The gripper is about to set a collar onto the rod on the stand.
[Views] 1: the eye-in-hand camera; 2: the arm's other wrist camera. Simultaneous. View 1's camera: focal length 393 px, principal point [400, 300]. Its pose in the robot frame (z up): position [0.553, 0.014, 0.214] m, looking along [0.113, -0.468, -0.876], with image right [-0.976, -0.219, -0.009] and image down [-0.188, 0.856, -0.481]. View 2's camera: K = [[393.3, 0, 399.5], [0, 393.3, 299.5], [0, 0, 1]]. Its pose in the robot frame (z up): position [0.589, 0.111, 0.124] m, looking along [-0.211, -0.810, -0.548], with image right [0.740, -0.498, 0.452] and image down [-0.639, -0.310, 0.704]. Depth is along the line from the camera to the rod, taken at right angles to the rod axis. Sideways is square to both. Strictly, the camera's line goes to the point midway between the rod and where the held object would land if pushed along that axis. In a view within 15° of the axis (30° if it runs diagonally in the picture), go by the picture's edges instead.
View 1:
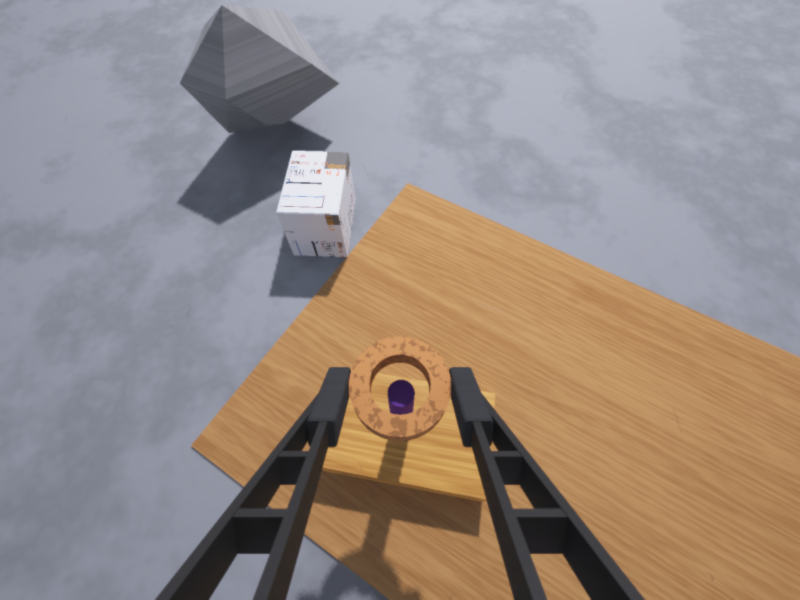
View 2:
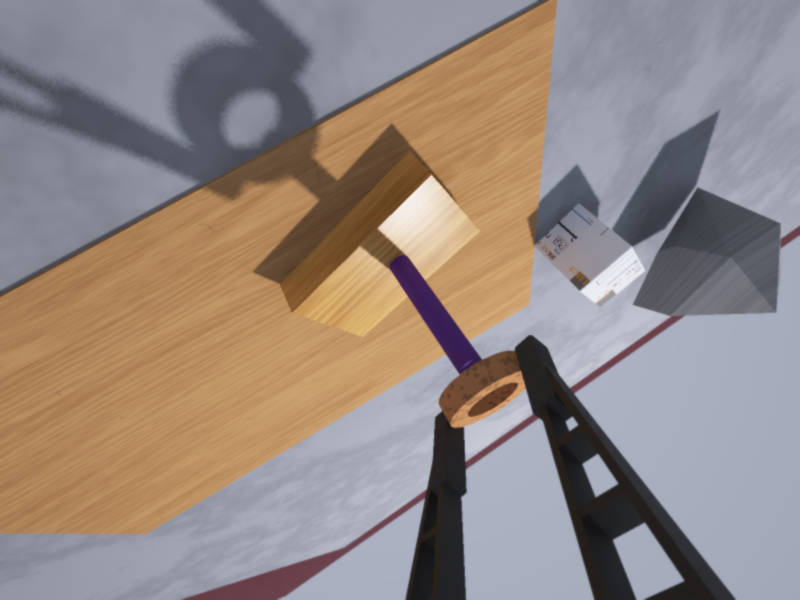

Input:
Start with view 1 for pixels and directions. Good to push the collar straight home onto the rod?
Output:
Yes. It's lined up and straight, so guide it straight on.
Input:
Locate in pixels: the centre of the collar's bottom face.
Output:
[400, 390]
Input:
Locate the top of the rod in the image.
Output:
[401, 392]
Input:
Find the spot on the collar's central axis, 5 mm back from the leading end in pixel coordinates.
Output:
[400, 386]
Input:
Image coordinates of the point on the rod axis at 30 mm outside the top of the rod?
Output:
[400, 364]
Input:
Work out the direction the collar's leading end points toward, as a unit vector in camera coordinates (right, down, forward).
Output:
[0.00, 0.48, 0.88]
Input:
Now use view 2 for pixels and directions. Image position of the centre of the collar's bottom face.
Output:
[479, 380]
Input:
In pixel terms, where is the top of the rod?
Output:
[470, 366]
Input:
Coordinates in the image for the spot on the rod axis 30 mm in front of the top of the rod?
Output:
[521, 441]
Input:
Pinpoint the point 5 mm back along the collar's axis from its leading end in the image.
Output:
[487, 391]
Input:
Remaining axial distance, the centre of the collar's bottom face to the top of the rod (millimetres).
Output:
6 mm
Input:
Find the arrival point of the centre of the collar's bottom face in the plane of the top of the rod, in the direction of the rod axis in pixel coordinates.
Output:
[469, 365]
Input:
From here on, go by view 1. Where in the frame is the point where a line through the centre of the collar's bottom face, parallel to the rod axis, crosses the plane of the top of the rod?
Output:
[400, 395]
